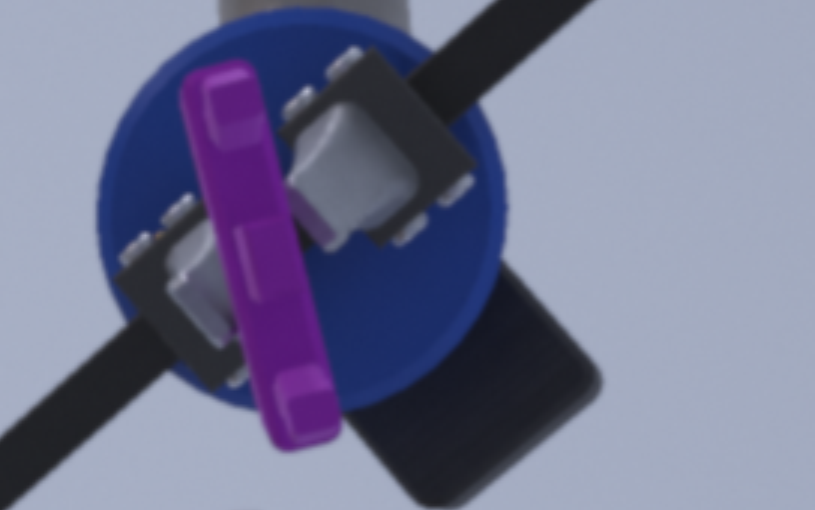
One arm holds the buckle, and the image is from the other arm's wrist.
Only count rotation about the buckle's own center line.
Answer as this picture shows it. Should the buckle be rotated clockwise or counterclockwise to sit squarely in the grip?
counterclockwise

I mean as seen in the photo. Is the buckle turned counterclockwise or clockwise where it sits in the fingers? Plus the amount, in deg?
26.9 deg clockwise

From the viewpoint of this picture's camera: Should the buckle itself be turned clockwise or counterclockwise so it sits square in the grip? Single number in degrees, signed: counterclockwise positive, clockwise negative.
+26.9

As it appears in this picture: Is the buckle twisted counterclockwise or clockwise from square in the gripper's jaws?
clockwise
